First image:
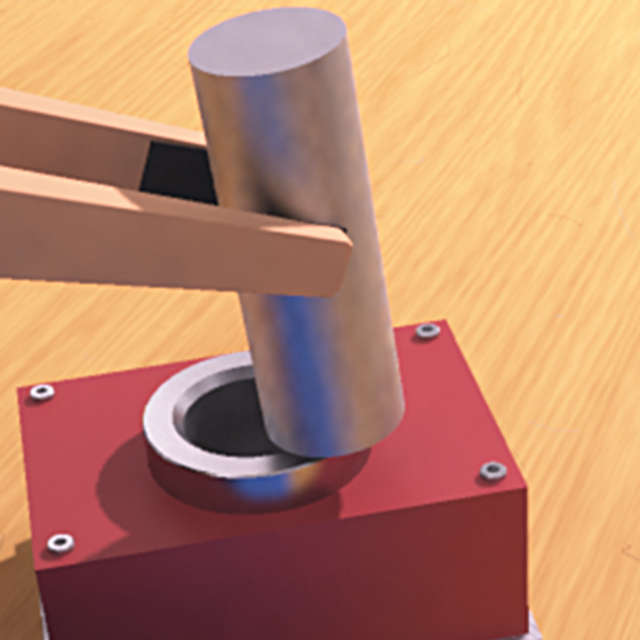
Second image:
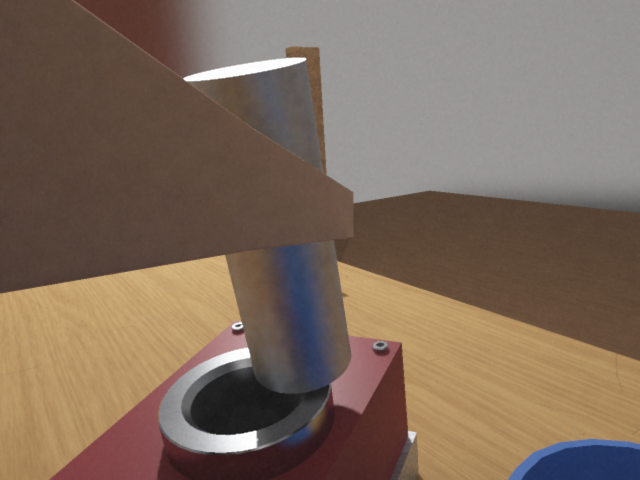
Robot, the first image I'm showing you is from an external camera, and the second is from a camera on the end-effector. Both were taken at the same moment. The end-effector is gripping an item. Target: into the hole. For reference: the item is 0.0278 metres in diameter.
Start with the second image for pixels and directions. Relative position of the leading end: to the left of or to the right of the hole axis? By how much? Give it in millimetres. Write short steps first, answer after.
Leading end at (302, 359), hole at (245, 391)
Gap along the axis ≈ 2.4 mm
Pushed straight in, it lands at (303, 367)
Its miss has a component of 61.2 px to the right
Scale that way ≈ 3.66 px/mm
Offset = 61.2 / 3.66 = 16.7 mm
Final answer: 16.7 mm right
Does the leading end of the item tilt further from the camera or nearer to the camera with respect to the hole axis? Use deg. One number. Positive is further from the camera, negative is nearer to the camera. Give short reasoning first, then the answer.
If it were straight, the item would be seen about 58° from end-on
It's seen about 54° from end-on
Its rear end leans 58 - 54 = 4° nearer to the camera, so its leading end points further from the camera
Final answer: 4
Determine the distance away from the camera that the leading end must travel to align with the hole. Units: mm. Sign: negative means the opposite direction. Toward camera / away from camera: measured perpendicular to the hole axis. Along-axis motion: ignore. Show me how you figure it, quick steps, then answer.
The second image: leading end at (302, 359), hole at (245, 391)
The first image: leading end at (334, 415), hole at (255, 409)
Let g be the gap along the axis, d the offset away from the second image's camera, and s the offset to the right in the second image
s ≈ 16.7 mm
In the second image it looks 4.7 mm out along the axis: 0.83 g + 0.55 d - 0.04 s = 4.7
In the first image it looks 15.4 mm across the axis (right is positive): 0.76 d + 0.65 s = 15.4
Solving: g = 2.5 mm, d = 6.0 mm
Final answer: -6.0
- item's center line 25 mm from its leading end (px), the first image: (315, 307)
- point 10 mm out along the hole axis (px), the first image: (251, 367)
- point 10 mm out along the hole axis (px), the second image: (239, 359)
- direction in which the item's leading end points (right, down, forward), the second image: [0.15, 0.91, 0.39]
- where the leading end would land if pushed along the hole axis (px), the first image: (335, 425)
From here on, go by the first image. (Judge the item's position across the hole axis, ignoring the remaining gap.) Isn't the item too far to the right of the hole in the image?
Yes
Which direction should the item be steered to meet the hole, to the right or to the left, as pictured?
It should be steered to the left.
